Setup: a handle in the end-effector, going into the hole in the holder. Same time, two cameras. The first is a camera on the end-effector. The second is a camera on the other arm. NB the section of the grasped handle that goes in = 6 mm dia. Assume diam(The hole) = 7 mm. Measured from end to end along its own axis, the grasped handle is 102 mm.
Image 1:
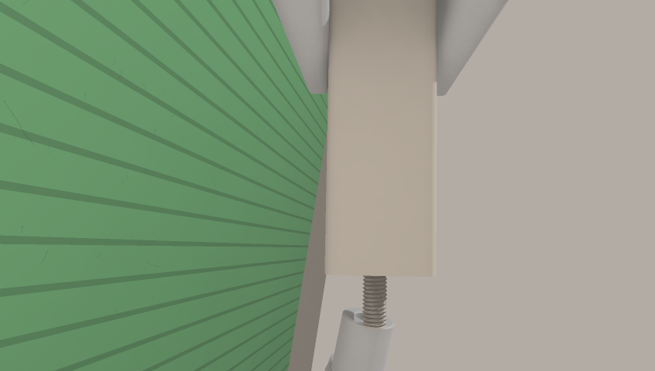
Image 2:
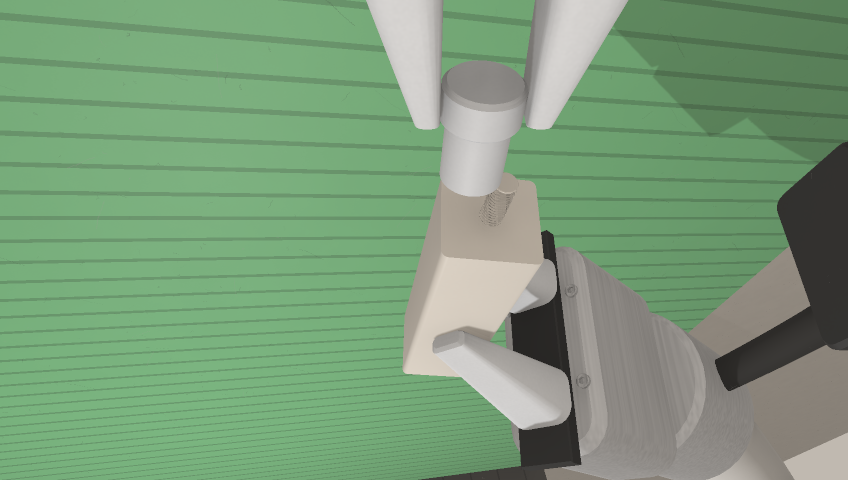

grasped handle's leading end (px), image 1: (374, 325)
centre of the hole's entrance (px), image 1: (368, 316)
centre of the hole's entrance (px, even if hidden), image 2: (470, 176)
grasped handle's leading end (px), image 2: (506, 182)
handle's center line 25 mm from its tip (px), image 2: (481, 239)
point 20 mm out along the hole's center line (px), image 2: (460, 236)
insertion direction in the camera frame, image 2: [0.06, -0.66, -0.74]
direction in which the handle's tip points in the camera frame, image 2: [0.13, -0.51, -0.85]
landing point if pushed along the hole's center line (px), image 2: (506, 179)
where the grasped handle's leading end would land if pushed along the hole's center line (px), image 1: (373, 328)

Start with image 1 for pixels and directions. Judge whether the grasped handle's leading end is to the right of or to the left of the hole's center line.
right

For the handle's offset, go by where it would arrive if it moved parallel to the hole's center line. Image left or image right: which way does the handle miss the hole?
Image right

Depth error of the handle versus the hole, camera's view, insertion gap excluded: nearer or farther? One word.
nearer

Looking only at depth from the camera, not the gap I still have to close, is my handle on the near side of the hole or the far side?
It's on the near side.

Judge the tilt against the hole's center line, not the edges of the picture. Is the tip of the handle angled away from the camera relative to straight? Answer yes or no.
no

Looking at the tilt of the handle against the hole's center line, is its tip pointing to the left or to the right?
right

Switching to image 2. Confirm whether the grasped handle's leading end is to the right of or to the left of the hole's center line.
right

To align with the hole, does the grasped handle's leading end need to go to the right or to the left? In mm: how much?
8 mm left
